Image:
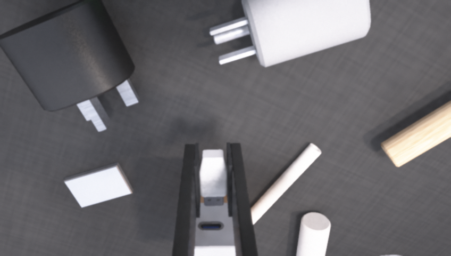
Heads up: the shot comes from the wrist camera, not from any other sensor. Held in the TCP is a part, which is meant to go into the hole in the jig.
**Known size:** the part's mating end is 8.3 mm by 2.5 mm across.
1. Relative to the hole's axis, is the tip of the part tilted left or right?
right
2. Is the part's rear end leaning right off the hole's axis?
no
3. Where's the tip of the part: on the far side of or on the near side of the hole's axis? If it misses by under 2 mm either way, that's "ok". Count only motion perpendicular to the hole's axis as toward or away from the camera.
far side
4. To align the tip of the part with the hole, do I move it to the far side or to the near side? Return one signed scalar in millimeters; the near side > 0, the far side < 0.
+3.6
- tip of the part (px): (213, 204)
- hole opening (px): (210, 225)
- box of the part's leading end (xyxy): [204, 202, 223, 206]
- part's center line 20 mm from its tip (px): (213, 163)
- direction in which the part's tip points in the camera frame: [0.00, 0.89, 0.47]
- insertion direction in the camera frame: [-0.03, 0.87, 0.49]
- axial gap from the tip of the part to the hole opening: 8.5 mm
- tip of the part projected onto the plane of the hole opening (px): (213, 219)
